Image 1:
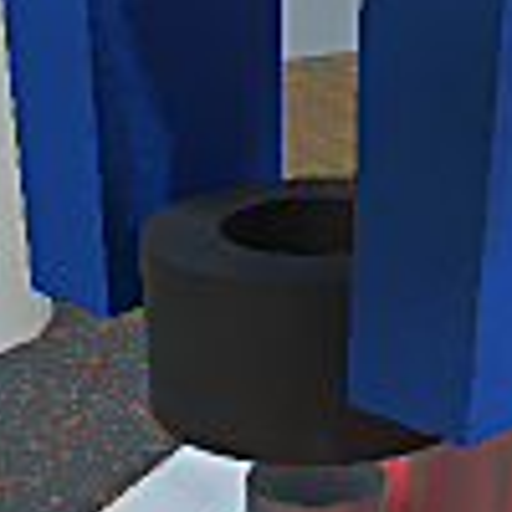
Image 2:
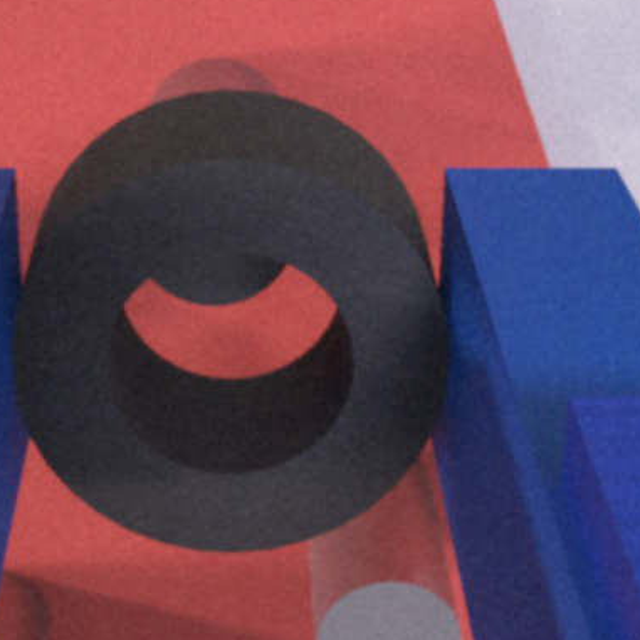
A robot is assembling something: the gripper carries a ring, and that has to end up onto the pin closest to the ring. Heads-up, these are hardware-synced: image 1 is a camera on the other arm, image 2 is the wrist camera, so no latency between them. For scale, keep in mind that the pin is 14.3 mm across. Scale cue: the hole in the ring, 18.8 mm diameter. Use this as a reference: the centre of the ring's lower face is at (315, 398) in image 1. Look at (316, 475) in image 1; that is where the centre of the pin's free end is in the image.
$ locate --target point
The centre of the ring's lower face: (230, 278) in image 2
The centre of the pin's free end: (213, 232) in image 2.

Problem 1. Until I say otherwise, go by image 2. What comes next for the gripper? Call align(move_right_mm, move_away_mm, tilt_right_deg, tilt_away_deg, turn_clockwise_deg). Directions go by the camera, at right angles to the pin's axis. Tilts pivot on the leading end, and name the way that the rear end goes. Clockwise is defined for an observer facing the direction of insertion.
align(-1.5, -1.2, 0, 0, 0)
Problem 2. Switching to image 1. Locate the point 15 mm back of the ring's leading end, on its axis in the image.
(318, 241)
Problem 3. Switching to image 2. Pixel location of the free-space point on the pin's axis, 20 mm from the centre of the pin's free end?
(211, 330)
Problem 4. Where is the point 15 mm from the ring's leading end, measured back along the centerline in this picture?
(230, 357)
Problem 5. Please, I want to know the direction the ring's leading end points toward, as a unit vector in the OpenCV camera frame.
[0.00, -0.43, 0.90]
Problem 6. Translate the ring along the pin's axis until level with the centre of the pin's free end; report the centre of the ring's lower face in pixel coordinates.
(230, 245)
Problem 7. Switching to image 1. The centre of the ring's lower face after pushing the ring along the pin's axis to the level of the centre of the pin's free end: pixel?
(314, 468)
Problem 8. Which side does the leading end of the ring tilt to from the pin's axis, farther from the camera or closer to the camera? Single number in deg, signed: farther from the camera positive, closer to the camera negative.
0
